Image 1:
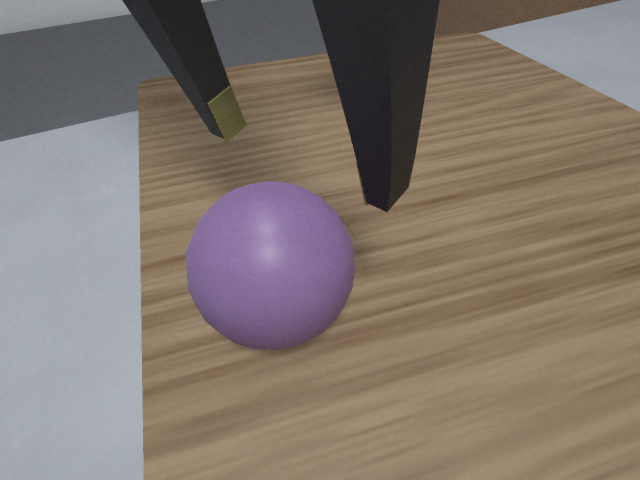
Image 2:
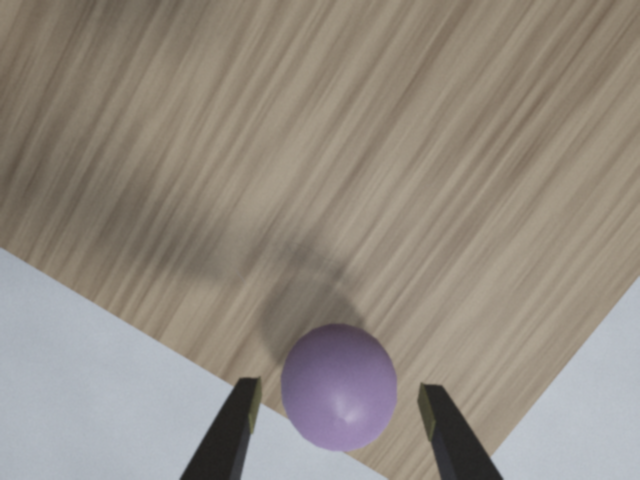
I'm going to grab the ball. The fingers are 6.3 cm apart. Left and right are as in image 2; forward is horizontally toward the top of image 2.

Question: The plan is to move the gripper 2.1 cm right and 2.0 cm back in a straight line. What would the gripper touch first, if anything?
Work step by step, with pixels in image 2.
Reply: Path of the gripper's tip: [339, 388] to [391, 434]
Height above the table: 6.3 cm to 6.3 cm
Nothing is in the way.
Answer: Nothing
